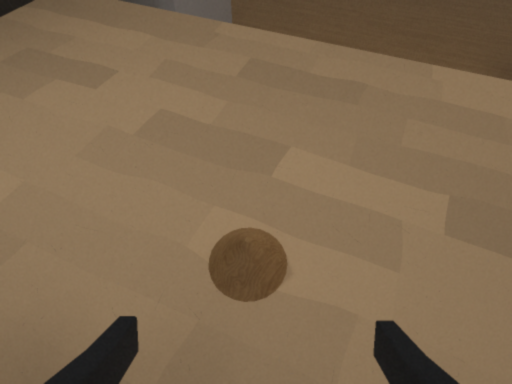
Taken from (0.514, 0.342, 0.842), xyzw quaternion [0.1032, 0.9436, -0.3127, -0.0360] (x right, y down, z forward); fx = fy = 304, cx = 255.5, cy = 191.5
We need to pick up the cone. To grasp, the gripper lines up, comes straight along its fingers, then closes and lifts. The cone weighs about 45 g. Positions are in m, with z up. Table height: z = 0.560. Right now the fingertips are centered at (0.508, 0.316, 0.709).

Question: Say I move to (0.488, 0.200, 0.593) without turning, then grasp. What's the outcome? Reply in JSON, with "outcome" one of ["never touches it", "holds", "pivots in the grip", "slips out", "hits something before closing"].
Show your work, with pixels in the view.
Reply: Open fingertips: (199, 227) and (300, 228)
Their height above the table: 0.033 m
Way in: clear.
The fingers overlap it by 0.024 m from their tips.
They meet a corner or a slope.
That's too steep for friction to hold.
Answer: {"outcome": "slips out"}
